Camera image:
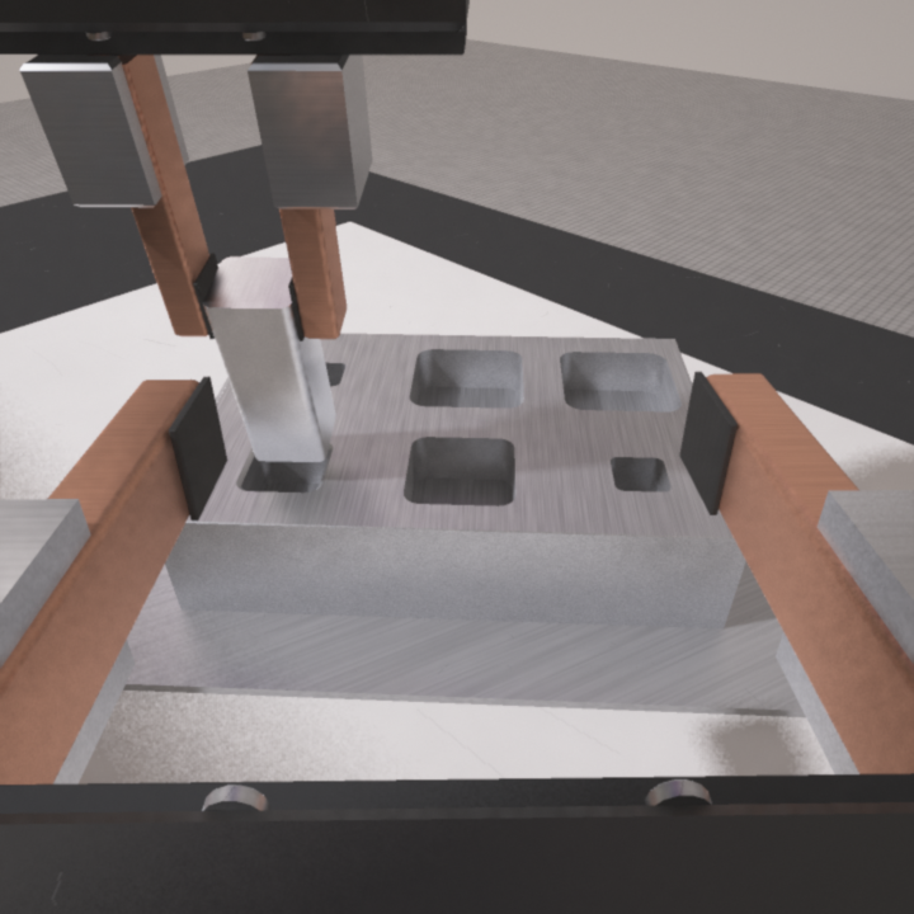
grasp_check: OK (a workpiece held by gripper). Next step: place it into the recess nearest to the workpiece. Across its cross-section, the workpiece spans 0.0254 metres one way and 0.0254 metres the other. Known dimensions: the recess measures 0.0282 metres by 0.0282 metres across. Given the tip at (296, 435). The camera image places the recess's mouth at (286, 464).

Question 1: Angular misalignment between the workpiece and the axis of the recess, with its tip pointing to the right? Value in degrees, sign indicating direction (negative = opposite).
4
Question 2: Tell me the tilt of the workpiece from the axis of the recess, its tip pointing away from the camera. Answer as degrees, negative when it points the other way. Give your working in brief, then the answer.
If it were straight, the workpiece would be seen about 55° from end-on
It's seen about 45° from end-on
Its tail end leans 55 - 45 = 10° nearer to the camera, so its tip points further from the camera
So: 10
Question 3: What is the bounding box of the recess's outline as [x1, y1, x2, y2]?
[237, 441, 331, 490]
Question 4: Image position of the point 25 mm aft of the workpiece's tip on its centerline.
(282, 383)
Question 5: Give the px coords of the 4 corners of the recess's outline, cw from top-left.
(258, 441), (331, 443), (316, 490), (237, 488)
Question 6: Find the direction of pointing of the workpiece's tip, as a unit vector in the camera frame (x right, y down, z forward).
[0.02, 0.66, 0.75]
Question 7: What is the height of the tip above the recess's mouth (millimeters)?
12.7 mm
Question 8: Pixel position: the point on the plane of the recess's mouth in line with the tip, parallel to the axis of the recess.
(301, 463)
